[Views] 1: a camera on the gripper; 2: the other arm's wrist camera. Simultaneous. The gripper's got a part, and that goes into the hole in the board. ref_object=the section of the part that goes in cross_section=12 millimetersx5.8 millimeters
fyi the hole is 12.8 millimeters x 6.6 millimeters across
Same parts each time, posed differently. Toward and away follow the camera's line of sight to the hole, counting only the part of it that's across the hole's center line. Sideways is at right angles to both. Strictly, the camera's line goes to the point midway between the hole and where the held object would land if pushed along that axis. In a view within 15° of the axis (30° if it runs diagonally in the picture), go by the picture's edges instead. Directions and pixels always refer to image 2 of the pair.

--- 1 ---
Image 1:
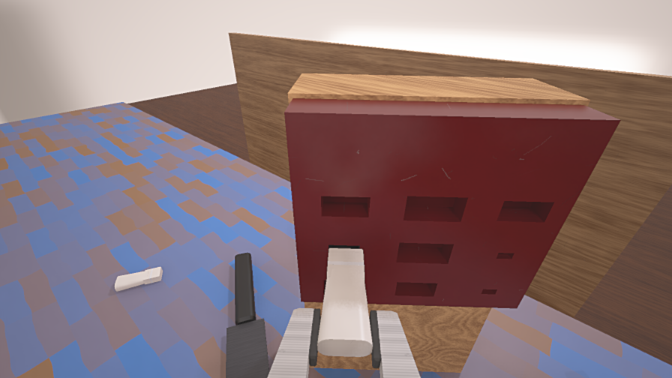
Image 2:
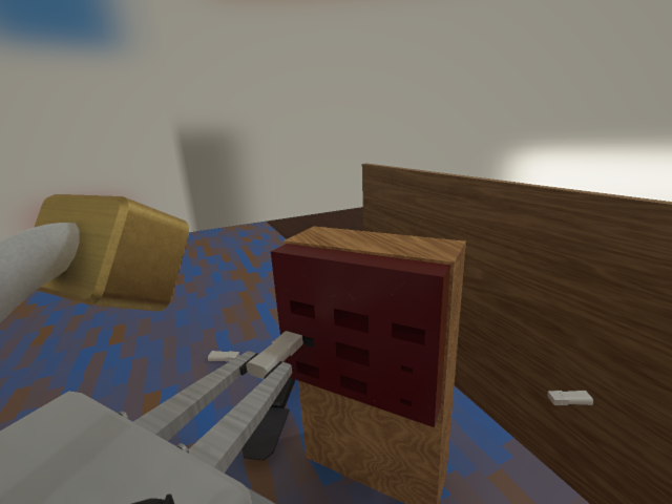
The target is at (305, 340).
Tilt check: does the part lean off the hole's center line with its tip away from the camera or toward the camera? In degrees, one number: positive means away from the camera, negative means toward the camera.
0
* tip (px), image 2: (294, 337)
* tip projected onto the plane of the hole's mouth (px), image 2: (304, 328)
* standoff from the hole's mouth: 11 mm

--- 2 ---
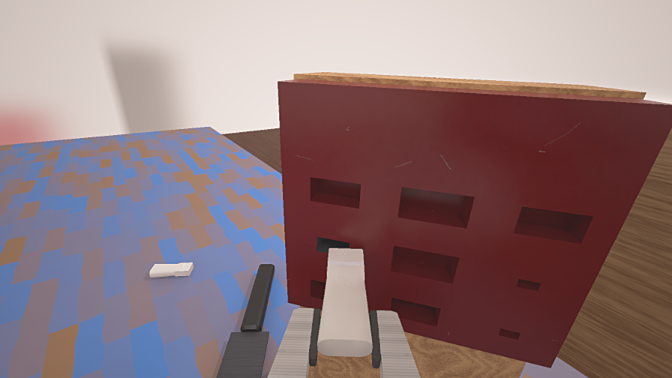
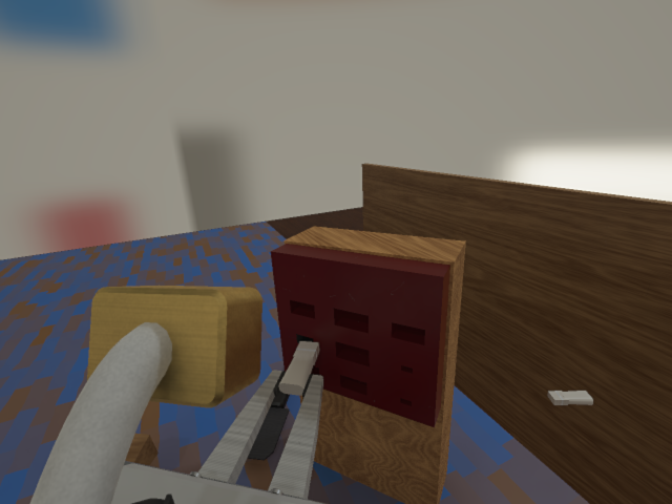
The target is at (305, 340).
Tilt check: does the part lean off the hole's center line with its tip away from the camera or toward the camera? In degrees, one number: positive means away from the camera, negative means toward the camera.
+3
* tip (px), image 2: (310, 345)
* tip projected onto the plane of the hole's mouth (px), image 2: (312, 342)
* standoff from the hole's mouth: 3 mm

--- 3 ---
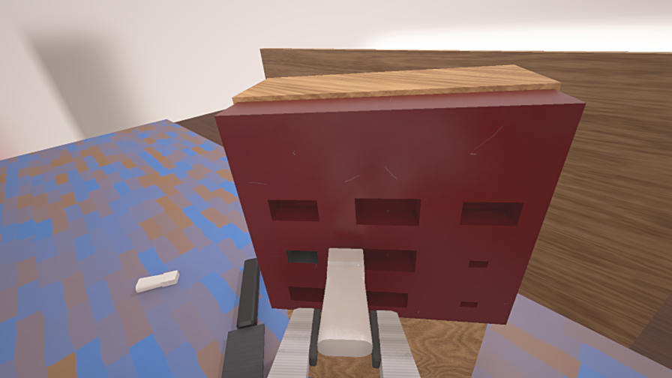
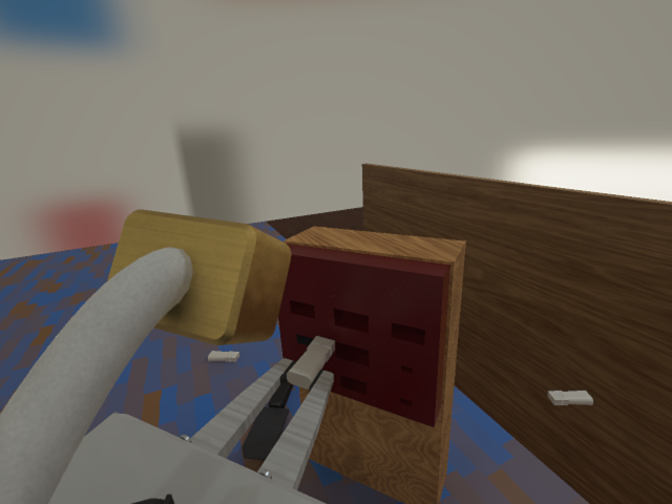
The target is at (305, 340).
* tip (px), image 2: (325, 342)
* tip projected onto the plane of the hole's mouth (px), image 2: (329, 338)
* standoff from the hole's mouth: 5 mm

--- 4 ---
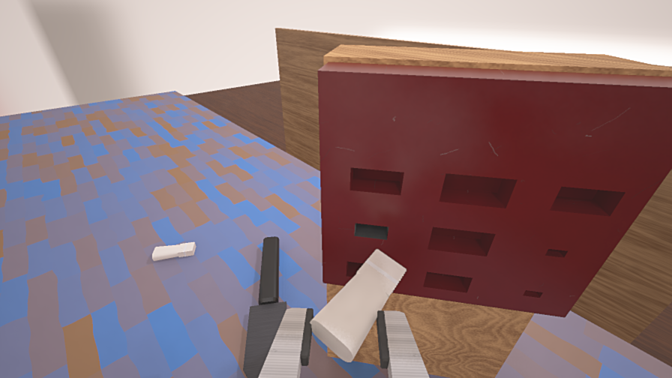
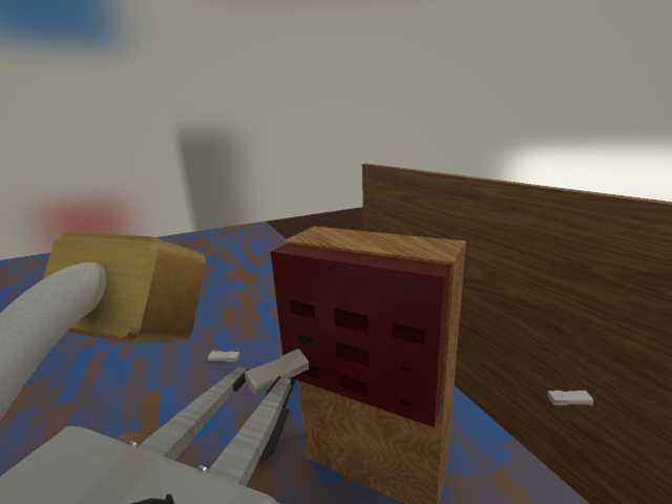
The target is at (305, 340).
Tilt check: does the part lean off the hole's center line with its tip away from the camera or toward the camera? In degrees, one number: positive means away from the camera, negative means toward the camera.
-18
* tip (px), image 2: (303, 358)
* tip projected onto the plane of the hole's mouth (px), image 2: (315, 346)
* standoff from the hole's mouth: 13 mm
